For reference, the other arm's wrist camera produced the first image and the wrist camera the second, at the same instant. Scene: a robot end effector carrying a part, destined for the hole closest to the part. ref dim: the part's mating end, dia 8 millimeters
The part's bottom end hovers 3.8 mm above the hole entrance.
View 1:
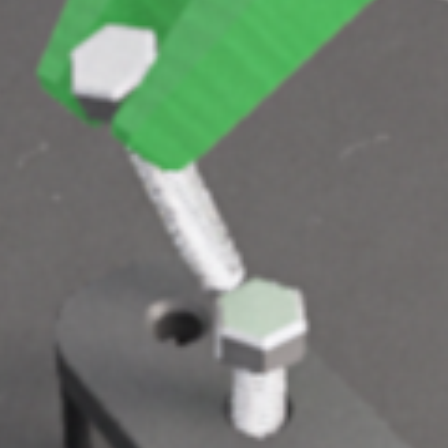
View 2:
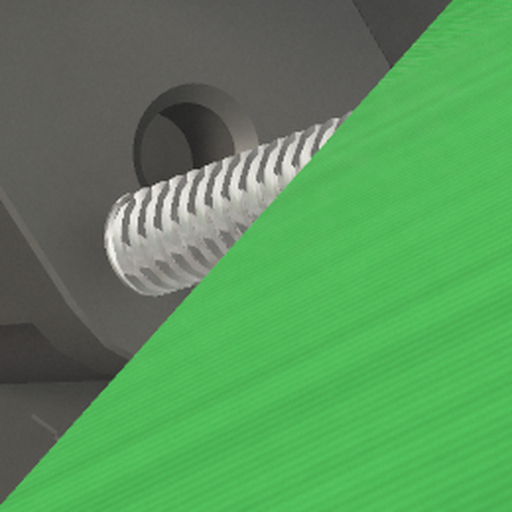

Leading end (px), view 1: (219, 274)
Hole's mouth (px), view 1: (177, 321)
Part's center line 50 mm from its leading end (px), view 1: (122, 82)
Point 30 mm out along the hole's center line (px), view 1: (176, 182)
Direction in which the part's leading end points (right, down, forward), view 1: [0.29, 0.59, 0.75]
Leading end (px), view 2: (141, 245)
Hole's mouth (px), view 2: (197, 154)
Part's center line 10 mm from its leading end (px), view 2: (244, 210)
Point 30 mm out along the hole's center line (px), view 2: (430, 110)
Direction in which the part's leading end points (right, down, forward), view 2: [-0.84, 0.32, 0.44]
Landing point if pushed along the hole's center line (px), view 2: (116, 249)
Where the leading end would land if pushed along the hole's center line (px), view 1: (219, 291)
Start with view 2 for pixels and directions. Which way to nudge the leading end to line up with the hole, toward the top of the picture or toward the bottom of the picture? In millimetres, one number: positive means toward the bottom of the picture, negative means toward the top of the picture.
-6.1
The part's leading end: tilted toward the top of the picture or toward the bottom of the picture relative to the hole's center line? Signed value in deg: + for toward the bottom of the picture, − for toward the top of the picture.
+8
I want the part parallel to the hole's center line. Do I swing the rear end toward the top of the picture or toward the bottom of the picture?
Down
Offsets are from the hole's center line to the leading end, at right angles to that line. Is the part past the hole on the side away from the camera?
No
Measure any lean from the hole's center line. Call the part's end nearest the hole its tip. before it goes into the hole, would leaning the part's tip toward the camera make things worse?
yes
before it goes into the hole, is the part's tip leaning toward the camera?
yes
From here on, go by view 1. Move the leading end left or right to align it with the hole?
Left
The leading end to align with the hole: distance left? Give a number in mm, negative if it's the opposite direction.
+6.9
